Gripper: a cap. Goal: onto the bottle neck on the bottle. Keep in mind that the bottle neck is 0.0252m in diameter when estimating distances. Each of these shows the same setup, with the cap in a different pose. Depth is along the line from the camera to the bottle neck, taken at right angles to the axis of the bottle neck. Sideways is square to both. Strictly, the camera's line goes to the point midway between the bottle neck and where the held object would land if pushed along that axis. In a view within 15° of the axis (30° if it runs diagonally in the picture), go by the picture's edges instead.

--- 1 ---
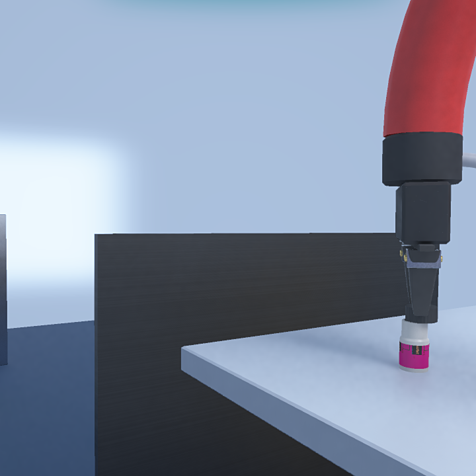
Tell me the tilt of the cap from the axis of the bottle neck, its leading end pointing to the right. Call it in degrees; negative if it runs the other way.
1

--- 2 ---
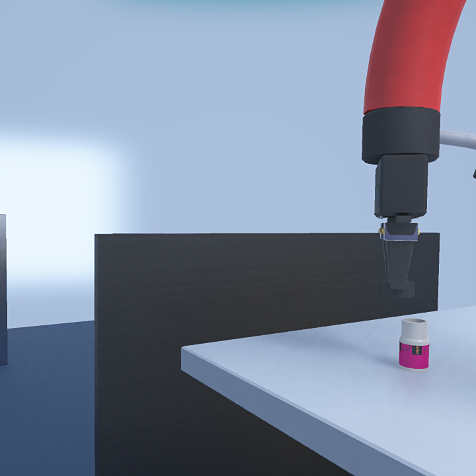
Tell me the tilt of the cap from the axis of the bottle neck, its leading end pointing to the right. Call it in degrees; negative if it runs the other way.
0

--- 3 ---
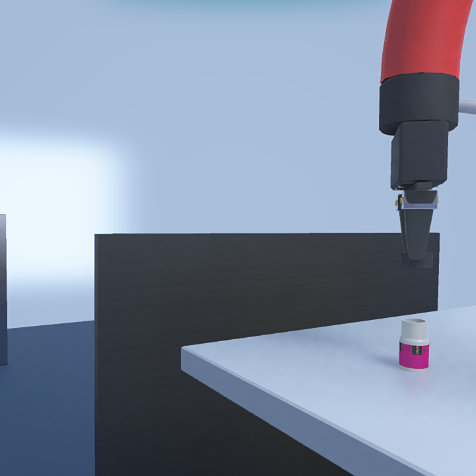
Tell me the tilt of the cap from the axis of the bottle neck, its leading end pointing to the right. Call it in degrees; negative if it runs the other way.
0

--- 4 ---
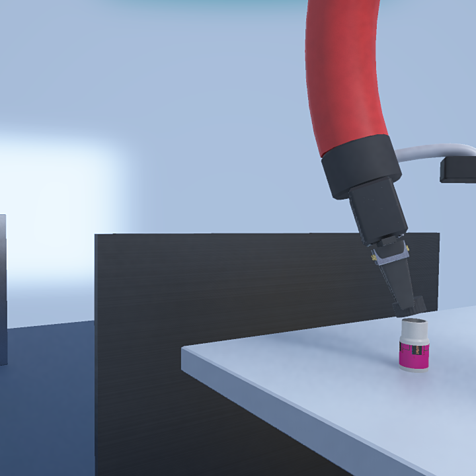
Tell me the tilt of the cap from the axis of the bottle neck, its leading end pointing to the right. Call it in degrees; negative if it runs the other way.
19
